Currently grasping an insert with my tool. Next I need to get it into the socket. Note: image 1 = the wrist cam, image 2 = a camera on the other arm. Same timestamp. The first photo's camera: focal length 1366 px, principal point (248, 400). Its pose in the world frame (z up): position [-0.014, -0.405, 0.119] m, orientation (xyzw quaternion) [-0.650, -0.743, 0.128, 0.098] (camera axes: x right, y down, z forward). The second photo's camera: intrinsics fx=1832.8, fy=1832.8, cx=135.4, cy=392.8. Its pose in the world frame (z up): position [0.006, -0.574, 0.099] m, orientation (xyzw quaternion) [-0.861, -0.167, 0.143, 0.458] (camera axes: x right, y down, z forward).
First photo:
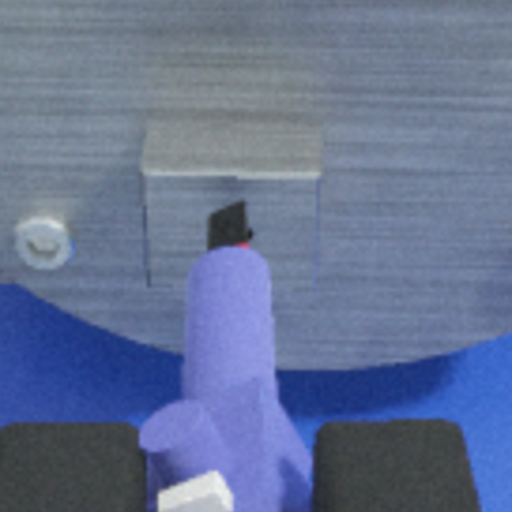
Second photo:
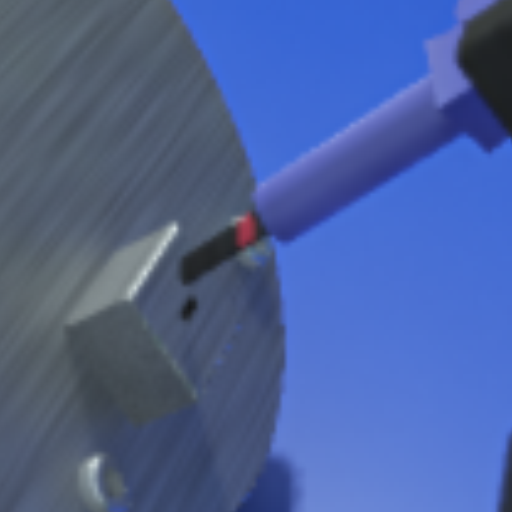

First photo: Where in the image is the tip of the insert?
(227, 210)

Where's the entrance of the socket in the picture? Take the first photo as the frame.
(230, 234)

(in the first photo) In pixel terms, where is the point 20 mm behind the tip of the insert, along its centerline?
(228, 322)

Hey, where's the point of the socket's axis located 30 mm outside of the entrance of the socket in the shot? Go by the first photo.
(212, 440)

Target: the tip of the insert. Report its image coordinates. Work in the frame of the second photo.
(182, 272)

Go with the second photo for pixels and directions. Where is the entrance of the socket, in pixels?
(189, 309)

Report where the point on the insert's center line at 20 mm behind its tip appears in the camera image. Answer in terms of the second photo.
(326, 180)

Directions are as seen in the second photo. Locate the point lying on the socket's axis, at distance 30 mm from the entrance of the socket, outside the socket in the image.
(421, 202)

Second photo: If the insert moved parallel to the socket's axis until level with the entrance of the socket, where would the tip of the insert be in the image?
(167, 279)

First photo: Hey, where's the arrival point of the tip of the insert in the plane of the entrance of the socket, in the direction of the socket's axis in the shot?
(228, 198)

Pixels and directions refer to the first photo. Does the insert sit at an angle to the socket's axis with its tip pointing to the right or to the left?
left

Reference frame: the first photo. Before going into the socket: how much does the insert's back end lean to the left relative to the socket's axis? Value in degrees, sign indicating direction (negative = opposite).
-3

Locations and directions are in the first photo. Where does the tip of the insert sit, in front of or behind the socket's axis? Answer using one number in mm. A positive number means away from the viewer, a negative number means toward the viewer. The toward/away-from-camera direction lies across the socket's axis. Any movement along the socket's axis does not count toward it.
-4.2

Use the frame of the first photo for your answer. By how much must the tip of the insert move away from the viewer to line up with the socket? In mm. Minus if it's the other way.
+4.2

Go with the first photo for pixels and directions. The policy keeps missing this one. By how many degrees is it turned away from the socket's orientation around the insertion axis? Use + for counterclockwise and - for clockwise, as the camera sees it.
26°

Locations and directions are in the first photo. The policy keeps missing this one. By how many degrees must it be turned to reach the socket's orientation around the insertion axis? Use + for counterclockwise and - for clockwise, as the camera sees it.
-26°

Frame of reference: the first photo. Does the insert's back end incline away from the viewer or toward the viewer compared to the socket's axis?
toward

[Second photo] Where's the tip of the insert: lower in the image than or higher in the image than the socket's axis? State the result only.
higher
